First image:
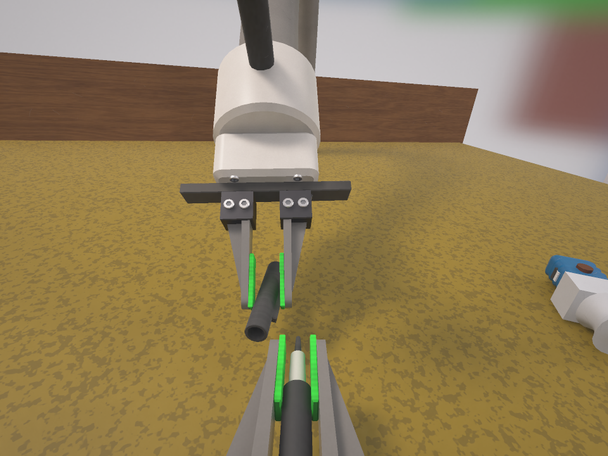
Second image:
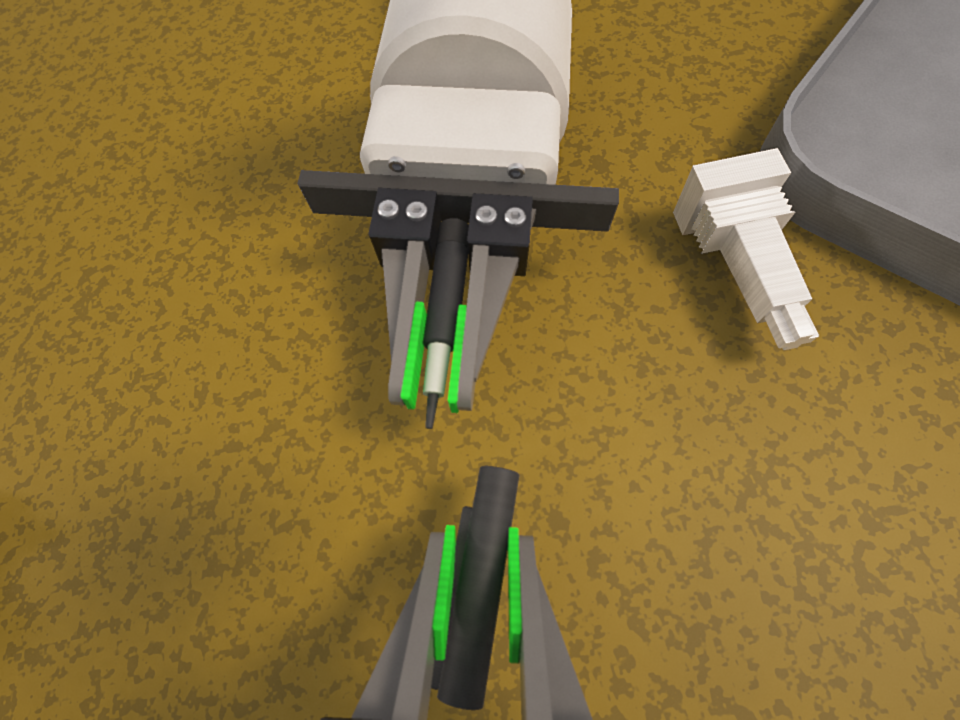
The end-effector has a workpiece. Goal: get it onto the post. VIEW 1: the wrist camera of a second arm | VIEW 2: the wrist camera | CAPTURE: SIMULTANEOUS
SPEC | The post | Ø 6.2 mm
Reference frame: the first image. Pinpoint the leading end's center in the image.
(255, 333)
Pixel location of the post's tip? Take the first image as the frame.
(298, 337)
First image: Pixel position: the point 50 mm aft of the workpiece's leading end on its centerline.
(275, 269)
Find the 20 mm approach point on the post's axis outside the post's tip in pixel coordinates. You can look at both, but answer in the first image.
(298, 305)
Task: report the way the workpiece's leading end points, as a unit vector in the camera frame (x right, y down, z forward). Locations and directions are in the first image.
[-0.10, 0.44, -0.89]
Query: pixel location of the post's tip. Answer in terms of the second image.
(428, 428)
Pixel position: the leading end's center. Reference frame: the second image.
(499, 470)
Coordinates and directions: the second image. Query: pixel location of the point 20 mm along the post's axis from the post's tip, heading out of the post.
(418, 509)
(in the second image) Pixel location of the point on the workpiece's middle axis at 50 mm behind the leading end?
(461, 695)
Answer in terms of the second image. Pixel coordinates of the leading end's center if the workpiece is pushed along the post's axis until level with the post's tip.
(502, 439)
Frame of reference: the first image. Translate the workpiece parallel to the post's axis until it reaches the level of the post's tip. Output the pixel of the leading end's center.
(253, 348)
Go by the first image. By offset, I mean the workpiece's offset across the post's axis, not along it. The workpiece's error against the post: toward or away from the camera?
Away
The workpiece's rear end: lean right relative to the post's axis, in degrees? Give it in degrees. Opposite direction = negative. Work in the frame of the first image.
5
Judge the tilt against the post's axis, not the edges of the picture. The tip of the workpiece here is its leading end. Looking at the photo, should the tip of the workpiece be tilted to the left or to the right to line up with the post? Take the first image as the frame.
To the right.
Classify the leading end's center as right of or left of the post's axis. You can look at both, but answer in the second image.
right
